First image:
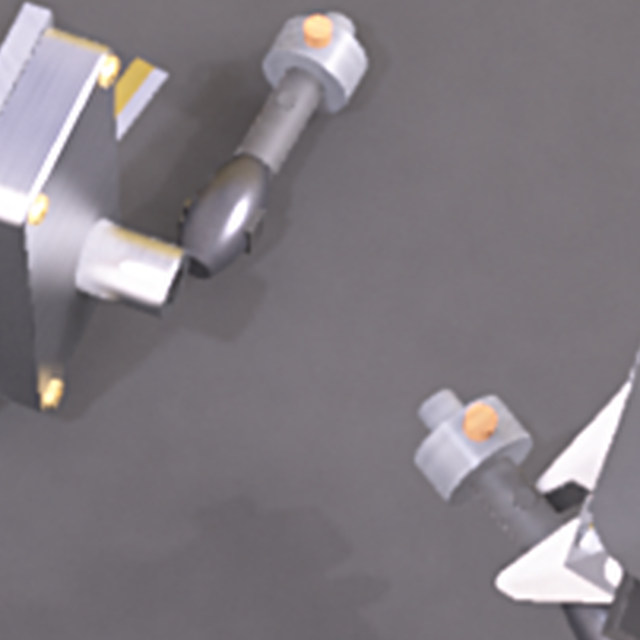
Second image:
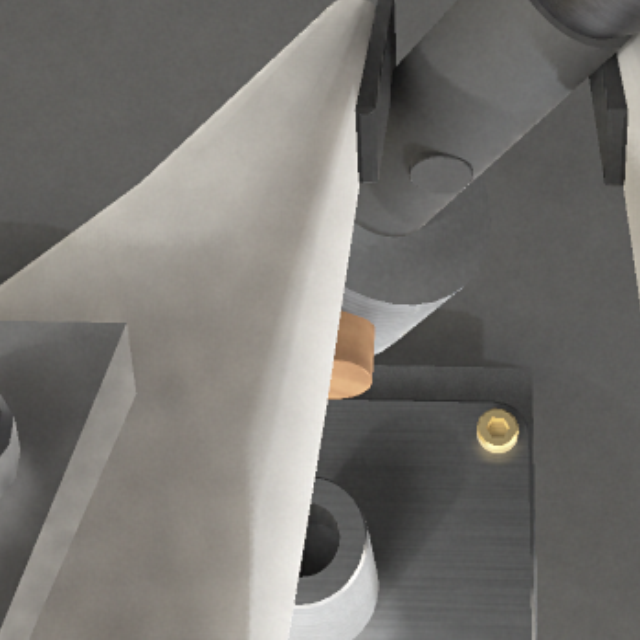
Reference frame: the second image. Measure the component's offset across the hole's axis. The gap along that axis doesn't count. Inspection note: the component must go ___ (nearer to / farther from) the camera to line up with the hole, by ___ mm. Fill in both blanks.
Nearer to, 2.4 mm

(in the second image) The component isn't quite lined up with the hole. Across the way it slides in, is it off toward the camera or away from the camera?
away

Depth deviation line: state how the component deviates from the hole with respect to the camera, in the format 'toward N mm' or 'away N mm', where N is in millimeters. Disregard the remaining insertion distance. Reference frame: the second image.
away 2.4 mm

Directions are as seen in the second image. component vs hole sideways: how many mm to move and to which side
5.3 mm, left

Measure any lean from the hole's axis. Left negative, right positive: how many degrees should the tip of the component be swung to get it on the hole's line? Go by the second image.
32°

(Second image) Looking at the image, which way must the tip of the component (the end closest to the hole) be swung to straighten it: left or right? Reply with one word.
right

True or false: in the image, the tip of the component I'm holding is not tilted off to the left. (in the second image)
False
